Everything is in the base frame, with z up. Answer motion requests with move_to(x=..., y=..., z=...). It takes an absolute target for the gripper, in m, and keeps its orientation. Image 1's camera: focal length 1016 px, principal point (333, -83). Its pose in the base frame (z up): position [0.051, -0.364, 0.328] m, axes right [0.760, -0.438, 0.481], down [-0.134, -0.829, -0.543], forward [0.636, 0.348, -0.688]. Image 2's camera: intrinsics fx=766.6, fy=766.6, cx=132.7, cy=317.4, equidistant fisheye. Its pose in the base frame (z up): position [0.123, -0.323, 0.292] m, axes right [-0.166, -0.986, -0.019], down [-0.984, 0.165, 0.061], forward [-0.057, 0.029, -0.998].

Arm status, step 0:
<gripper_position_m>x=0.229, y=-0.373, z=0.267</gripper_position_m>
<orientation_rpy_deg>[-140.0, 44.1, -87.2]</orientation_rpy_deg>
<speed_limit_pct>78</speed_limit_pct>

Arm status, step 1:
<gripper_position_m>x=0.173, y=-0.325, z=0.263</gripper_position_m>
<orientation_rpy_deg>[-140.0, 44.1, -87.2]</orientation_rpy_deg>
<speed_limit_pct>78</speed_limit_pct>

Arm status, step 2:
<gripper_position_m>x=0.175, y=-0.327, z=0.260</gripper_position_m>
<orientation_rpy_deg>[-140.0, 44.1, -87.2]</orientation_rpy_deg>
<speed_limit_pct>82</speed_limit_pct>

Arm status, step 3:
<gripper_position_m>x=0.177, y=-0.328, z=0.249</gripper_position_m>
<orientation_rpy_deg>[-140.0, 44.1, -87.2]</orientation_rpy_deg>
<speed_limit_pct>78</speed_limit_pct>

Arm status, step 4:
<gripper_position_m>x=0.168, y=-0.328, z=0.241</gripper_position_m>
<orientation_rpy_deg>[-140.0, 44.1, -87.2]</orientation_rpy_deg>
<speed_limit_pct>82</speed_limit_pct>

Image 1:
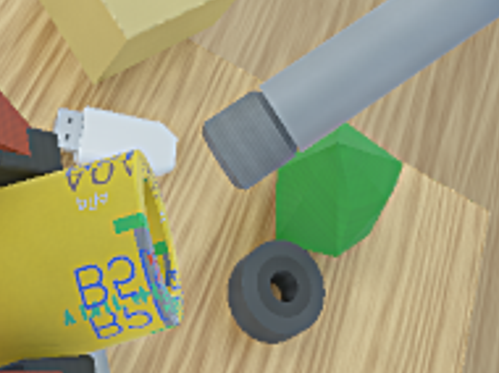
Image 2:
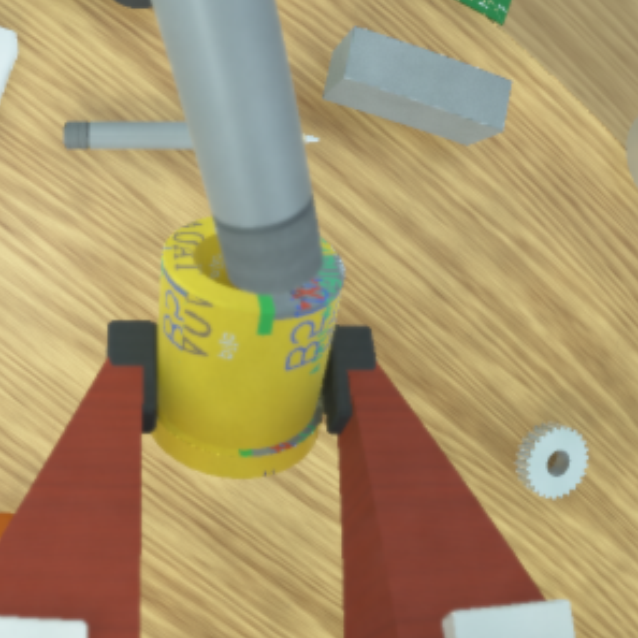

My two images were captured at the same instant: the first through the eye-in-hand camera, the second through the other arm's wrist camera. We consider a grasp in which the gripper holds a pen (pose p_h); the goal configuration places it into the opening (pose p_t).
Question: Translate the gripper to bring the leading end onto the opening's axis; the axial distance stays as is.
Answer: move_to(x=0.180, y=-0.332, z=0.221)

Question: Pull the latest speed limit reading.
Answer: 82%
